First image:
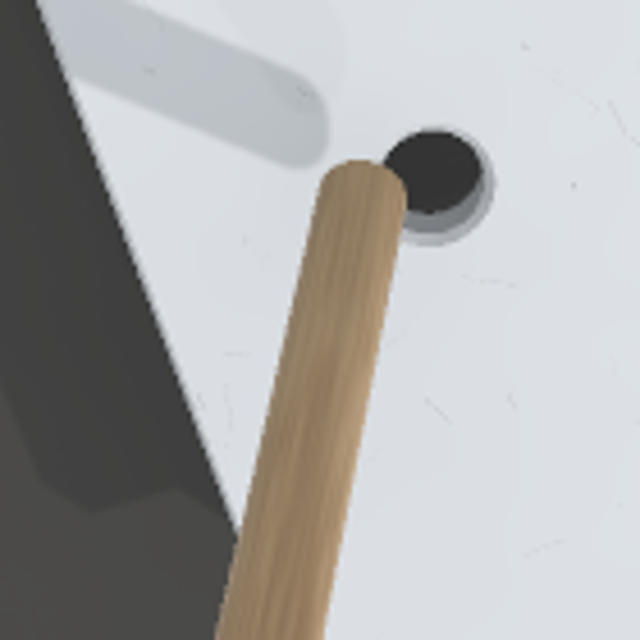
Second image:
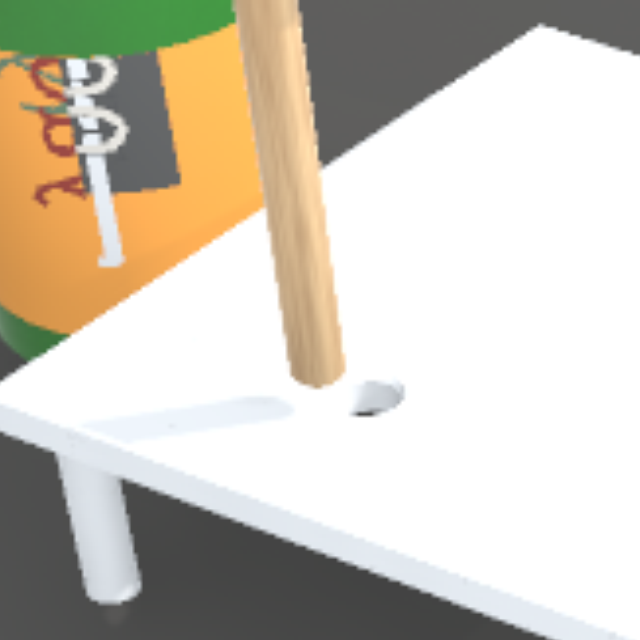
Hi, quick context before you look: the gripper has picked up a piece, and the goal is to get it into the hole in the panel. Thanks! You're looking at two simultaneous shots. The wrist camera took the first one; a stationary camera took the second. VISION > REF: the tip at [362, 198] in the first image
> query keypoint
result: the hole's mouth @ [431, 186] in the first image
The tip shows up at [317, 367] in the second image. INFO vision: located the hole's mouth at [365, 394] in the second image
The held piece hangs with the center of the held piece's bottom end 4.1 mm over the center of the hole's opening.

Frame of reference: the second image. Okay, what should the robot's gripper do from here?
Swing the piece's back end 15.8 degrees farther from the camera, pivoting on its tip. Move the piece 3.8 mm right and 1.2 mm farther from the camera. Then guide it straight in.
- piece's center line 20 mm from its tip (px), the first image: [313, 429]
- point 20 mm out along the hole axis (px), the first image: [440, 326]
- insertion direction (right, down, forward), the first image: [0.05, -0.58, 0.81]
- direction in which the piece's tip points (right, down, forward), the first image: [0.17, -0.76, 0.63]
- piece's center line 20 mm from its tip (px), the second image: [294, 207]
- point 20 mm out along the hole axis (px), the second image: [336, 199]
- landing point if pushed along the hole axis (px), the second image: [323, 406]
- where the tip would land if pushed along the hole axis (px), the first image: [361, 172]
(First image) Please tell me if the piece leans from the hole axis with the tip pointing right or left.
right
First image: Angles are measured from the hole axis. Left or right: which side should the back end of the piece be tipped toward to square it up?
Right
